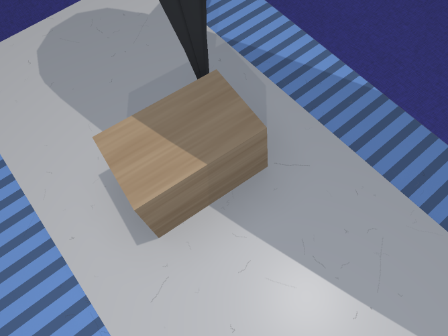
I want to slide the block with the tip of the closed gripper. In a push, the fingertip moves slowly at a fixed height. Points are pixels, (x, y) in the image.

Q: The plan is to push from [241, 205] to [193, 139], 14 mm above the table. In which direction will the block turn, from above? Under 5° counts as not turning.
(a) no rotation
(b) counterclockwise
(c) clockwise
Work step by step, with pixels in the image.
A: In the image, it goes mostly up.
The center of mass is at [187, 153]. Projected to the push's height, it's at [191, 161].
The push's line passes right of the center of mass.
Pushing up, right of the center of mass, turns it counterclockwise.
Answer: b
